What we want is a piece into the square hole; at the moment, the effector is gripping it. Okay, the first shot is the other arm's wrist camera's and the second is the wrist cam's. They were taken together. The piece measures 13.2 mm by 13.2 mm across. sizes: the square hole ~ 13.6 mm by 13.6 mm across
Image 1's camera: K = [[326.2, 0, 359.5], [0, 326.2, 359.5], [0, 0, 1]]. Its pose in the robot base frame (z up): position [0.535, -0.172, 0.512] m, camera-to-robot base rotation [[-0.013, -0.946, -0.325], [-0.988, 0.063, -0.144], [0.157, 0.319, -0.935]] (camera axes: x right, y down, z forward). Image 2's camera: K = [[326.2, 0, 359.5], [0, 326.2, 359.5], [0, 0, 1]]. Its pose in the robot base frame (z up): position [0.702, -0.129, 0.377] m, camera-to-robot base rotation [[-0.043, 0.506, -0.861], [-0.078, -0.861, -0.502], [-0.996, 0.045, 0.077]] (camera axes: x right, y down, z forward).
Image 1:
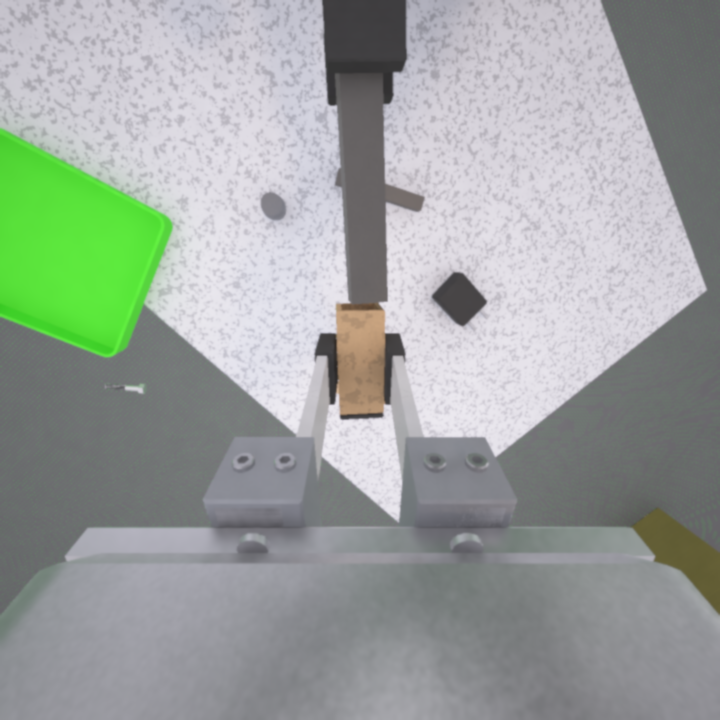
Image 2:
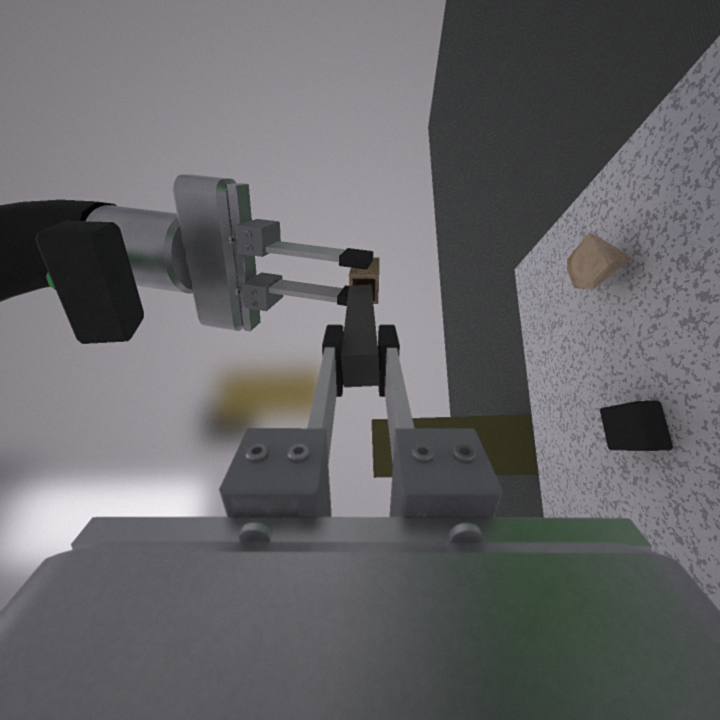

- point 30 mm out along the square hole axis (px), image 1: (357, 222)
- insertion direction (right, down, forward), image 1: [0.01, 0.94, 0.34]
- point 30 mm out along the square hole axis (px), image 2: (361, 308)
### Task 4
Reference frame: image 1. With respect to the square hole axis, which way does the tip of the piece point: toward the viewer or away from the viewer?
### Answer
toward
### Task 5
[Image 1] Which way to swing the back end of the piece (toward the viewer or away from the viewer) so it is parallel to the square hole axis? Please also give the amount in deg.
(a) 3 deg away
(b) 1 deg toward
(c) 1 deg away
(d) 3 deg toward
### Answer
d
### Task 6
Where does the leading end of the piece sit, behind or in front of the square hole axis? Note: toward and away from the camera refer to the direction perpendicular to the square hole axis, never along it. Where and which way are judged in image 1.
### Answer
in front
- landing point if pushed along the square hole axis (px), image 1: (367, 307)
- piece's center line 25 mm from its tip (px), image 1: (364, 230)
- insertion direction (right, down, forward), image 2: [0.06, -0.51, 0.86]
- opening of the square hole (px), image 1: (358, 306)
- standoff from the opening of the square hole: 2 mm
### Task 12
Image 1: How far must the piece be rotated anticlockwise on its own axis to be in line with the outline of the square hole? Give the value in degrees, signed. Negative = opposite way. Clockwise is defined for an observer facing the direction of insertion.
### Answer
-3
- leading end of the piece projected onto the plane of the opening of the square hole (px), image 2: (361, 294)
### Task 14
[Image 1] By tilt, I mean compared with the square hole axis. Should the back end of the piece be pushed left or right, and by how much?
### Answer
Right, 2°
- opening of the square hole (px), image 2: (363, 289)
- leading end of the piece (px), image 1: (367, 301)
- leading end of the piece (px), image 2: (360, 296)
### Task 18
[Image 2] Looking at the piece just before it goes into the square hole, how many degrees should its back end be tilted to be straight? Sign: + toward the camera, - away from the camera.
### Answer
-2°
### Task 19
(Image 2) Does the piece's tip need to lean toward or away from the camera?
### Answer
It needs to lean toward the camera.
